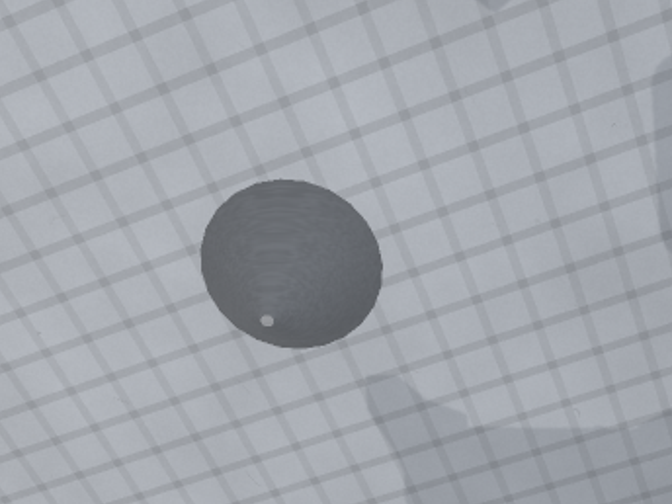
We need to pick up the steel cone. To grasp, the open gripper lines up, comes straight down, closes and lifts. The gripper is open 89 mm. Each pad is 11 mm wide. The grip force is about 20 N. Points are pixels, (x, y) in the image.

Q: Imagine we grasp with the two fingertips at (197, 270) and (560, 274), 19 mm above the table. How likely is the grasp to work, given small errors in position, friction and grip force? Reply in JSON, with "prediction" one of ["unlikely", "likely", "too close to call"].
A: {"prediction": "too close to call"}
